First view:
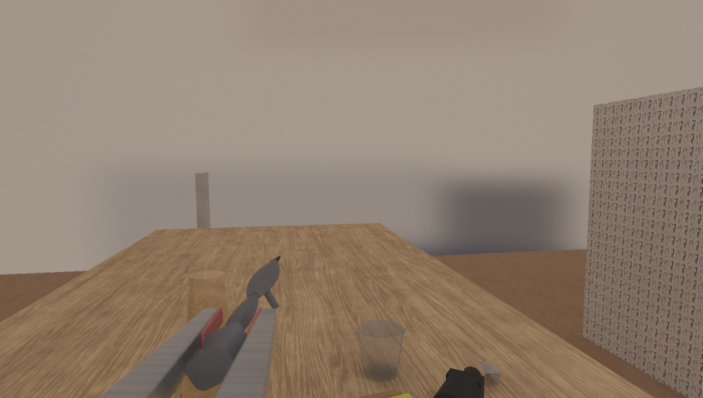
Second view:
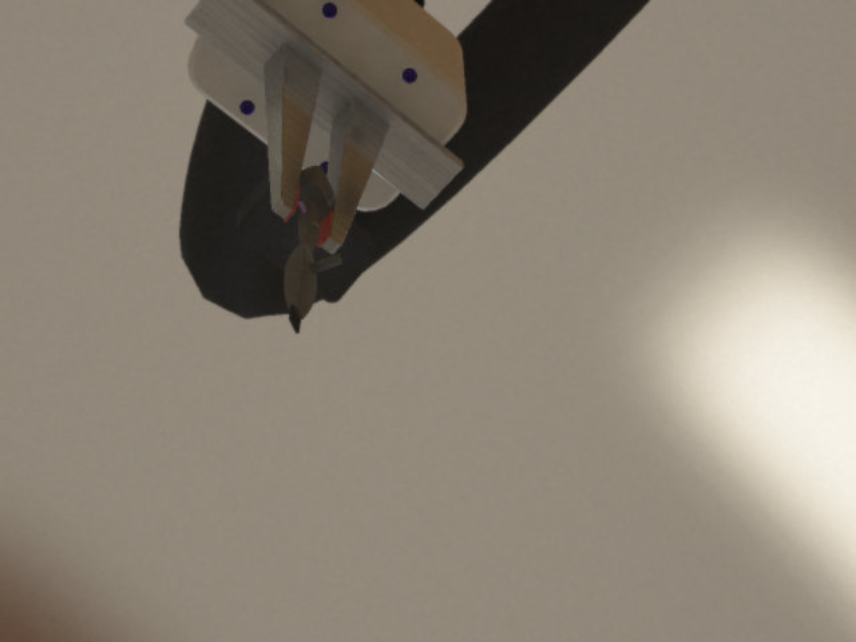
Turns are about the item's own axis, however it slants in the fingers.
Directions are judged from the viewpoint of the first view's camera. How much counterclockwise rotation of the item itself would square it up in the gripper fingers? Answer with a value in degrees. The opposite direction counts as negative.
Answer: -28.2
